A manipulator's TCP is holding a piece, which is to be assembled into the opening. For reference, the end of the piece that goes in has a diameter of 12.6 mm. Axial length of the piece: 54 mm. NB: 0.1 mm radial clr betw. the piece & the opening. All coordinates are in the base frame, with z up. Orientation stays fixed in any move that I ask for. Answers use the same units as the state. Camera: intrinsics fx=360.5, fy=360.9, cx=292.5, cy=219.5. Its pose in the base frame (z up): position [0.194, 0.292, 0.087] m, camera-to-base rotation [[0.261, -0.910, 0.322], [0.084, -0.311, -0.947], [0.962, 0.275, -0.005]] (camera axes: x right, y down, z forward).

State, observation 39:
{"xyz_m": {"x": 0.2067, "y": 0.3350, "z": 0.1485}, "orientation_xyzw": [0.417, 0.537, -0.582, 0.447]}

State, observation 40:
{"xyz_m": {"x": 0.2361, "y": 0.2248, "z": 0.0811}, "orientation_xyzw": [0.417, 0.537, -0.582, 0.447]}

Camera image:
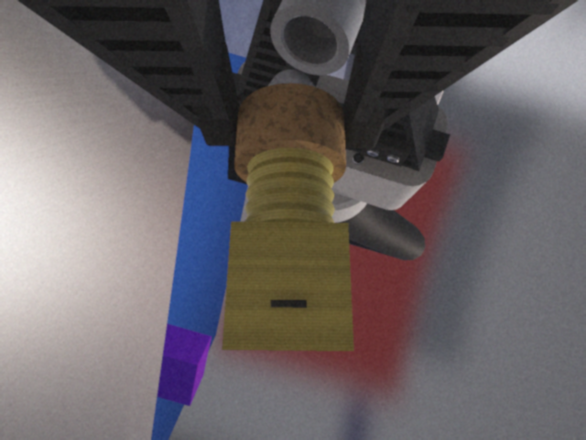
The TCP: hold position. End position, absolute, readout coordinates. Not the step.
{"x": 0.2361, "y": 0.2248, "z": 0.0811}
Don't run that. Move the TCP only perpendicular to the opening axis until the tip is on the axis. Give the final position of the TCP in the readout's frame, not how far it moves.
{"x": 0.2361, "y": 0.2247, "z": 0.0811}
